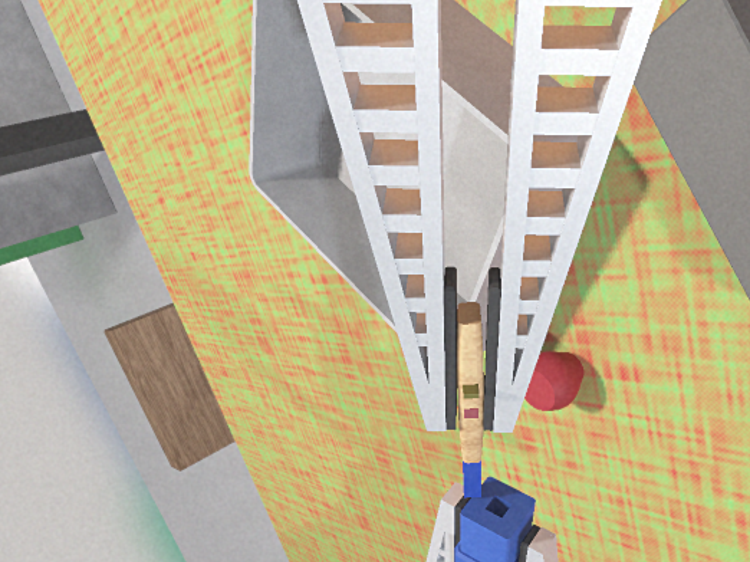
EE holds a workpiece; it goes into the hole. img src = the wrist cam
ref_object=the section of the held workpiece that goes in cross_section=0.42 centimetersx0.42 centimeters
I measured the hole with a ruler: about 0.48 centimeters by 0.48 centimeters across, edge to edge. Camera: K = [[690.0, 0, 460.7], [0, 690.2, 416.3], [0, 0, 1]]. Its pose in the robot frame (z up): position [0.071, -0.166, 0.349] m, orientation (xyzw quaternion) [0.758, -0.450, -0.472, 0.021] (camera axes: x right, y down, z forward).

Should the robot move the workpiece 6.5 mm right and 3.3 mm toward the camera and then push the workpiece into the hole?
Not yet. Twist the workpiece 34° clockwise, as seen from its rear end. Then make that move, and push it straight in.
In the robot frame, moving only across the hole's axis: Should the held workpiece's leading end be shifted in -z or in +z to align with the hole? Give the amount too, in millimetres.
1.7 mm -z
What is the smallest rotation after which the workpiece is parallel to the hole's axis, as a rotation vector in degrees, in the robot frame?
[0, 2, 0]
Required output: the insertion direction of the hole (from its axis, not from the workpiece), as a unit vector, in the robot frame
[-0.99, -0.10, -0.10]
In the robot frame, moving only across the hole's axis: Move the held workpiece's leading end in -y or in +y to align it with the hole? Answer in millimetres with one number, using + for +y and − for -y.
-7.0
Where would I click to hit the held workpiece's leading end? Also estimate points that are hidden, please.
(472, 490)
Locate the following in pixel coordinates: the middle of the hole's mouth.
(498, 506)
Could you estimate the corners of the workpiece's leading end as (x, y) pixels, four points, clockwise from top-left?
(463, 483), (480, 483), (481, 497), (463, 498)
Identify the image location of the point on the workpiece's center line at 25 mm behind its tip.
(471, 424)
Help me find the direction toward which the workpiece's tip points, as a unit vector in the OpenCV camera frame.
[0.02, 0.65, 0.76]
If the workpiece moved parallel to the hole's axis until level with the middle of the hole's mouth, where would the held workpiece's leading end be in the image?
(472, 493)
